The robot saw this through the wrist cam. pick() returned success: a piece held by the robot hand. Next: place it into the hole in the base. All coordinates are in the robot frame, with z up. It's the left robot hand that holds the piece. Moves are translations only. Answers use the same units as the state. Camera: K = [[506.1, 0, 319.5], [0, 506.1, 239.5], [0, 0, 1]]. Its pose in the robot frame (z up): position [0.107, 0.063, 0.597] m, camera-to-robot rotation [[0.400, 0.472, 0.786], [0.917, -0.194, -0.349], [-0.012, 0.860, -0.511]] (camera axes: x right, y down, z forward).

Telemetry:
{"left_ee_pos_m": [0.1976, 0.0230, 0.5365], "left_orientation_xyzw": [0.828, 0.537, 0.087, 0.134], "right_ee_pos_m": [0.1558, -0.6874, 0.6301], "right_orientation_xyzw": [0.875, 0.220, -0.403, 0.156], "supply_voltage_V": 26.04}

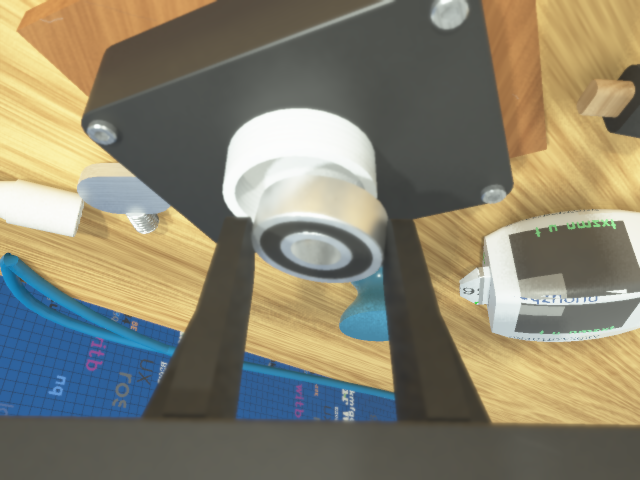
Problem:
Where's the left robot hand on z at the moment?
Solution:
0.5365 m

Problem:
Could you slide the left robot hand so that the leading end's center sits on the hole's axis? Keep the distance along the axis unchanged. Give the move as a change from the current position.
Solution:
[-0.0026, -0.0048, 0.0000]

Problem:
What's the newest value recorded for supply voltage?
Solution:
26.04 V

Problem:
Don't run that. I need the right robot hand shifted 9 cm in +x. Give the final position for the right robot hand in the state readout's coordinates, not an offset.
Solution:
[0.2458, -0.6874, 0.6301]
